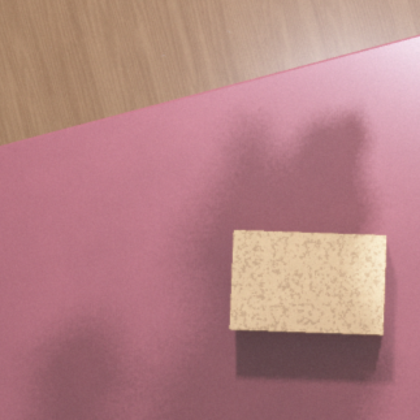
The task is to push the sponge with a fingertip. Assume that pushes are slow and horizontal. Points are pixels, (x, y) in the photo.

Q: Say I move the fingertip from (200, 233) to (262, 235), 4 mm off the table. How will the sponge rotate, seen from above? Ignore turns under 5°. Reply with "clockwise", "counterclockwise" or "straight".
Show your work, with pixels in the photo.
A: In the photo, it goes mostly right.
The center of mass is at (309, 283).
The push's line passes above the center of mass.
Pushing right, above the center of mass, turns it clockwise.
Answer: clockwise
